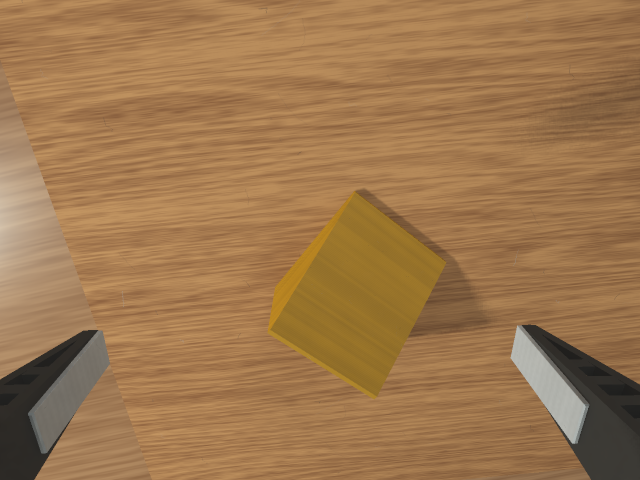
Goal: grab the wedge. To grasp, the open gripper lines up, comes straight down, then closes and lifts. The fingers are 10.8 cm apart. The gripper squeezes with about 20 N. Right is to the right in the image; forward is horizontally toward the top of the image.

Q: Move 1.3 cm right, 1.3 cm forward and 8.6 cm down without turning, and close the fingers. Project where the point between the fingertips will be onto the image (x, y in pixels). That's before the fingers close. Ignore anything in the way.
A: (340, 204)

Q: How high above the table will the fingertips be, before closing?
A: 0.9 cm

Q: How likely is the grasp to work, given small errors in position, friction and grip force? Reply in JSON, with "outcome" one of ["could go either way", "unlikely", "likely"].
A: {"outcome": "unlikely"}

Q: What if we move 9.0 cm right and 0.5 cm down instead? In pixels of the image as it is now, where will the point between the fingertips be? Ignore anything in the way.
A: (633, 329)

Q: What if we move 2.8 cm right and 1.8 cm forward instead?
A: (424, 281)
